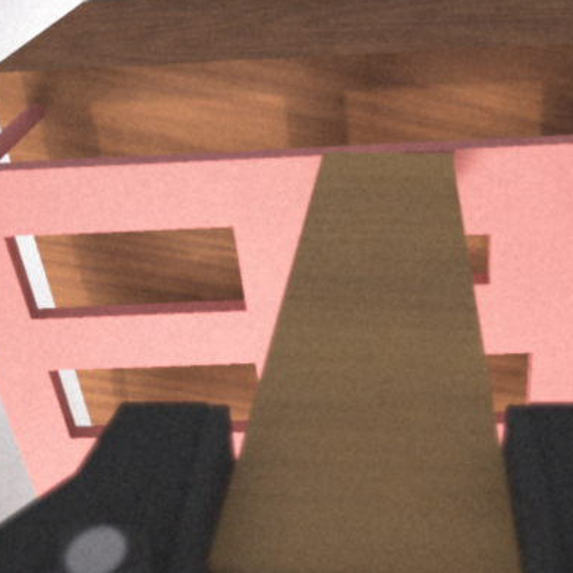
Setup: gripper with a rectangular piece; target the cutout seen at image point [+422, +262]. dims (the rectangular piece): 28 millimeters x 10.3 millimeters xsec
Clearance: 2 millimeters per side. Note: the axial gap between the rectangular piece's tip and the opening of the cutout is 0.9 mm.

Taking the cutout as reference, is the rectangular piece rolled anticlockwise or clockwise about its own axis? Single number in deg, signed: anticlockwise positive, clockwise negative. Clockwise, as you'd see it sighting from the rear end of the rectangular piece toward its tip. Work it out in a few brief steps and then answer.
Across its tip, its midline runs from (329,171) to (445,173)
Matched to the cutout, that would run from (329,174) to (445,170)
So it's rolled about 3° clockwise
Final answer: -3
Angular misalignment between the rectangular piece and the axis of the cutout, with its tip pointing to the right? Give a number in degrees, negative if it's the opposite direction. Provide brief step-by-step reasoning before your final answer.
Tip at (387,172)
50 mm back along its center line: (381,286)
If it were straight, that would be at (390,307)
The difference has a component of 7.7 px to the left
At about 6.15 px/mm, that's 7.7 / 6.15 = 1.3 mm
Its rear end leans asin(1.3 / 50) = 1° that way, so its tip points to the right
Final answer: 1
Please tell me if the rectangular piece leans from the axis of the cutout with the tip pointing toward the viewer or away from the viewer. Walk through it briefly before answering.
If it were straight, the rectangular piece would be seen about 26° from end-on
It's seen about 22° from end-on
Its rear end leans 26 - 22 = 4° toward the viewer, so its tip points away from the viewer
Final answer: away
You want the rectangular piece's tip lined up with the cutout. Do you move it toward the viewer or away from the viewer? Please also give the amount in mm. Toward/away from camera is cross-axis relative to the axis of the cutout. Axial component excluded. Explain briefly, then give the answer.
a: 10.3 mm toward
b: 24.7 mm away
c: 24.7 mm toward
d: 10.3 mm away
Tip at (387,172), cutout at (422,262)
Gap along the axis ≈ 0.9 mm
Pushed straight in, it lands at (387,170)
Its miss has a component of 93.6 px toward the viewer
Scale that way ≈ 3.79 px/mm
Offset = 93.6 / 3.79 = 24.7 mm
Final answer: b
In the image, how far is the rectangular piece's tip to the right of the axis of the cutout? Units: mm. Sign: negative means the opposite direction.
-6.8
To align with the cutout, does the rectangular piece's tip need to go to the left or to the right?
right
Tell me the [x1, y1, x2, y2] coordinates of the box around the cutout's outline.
[353, 233, 491, 289]
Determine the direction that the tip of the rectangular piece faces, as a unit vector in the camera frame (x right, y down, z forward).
[0.04, -0.41, 0.91]
